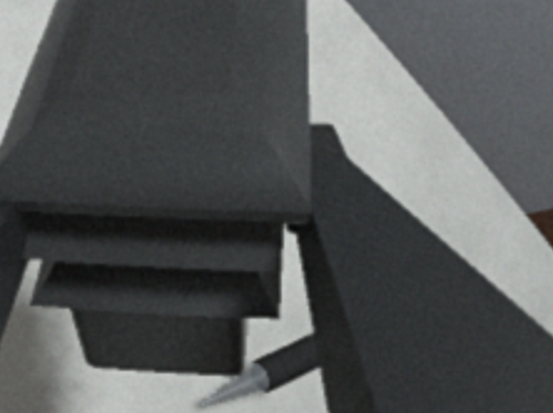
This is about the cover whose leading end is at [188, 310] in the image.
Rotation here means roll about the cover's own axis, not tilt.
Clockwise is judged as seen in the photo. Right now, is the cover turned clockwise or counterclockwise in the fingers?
Clockwise
